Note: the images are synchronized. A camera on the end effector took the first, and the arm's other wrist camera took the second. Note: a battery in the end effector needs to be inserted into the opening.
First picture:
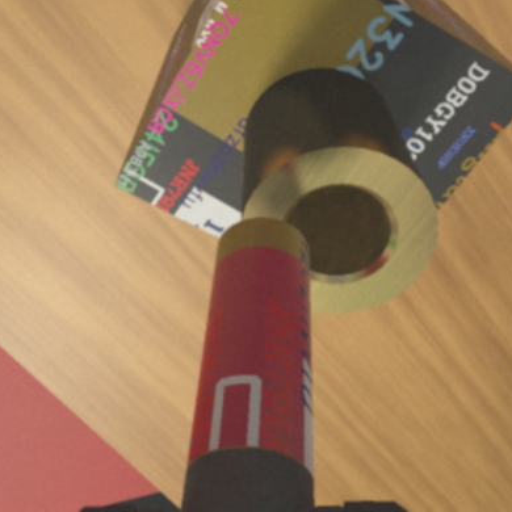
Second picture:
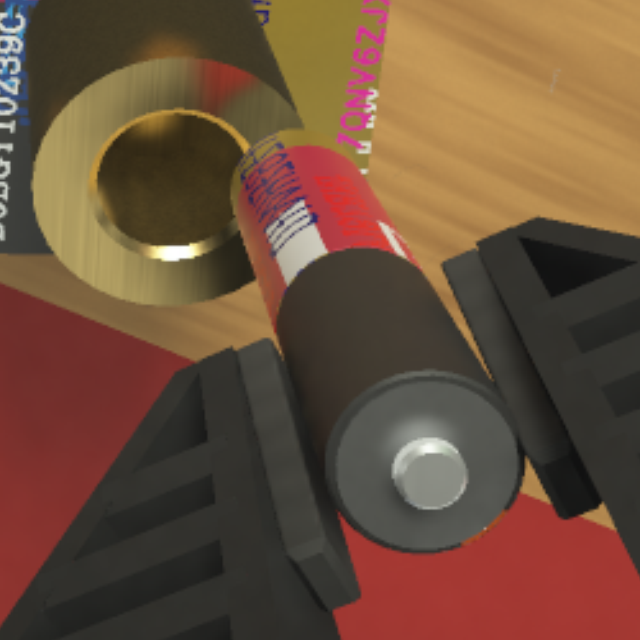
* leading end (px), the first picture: (263, 249)
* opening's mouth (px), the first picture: (338, 235)
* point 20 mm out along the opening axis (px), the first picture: (363, 354)
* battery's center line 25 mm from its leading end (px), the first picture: (250, 469)
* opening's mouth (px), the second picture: (173, 185)
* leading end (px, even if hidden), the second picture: (295, 189)
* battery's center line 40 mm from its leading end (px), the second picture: (409, 430)
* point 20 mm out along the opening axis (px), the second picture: (205, 324)
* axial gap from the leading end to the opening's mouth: 5.6 mm
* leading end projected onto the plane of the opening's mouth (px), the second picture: (282, 156)
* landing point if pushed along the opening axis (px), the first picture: (262, 222)
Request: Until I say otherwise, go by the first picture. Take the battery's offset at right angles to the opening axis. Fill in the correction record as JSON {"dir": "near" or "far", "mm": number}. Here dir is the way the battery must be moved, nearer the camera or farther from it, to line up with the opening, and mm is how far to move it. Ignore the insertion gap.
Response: {"dir": "far", "mm": 3.0}
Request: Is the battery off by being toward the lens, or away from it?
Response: Toward the lens, 3.0 mm.
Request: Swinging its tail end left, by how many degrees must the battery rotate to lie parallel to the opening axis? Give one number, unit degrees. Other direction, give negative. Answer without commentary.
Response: -4
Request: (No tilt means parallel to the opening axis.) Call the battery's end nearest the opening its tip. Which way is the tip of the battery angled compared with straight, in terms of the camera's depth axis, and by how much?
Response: Toward the camera, 10°
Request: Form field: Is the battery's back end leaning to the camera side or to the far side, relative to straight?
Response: The back end leans 10° to the far side.
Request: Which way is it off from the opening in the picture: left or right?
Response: Left
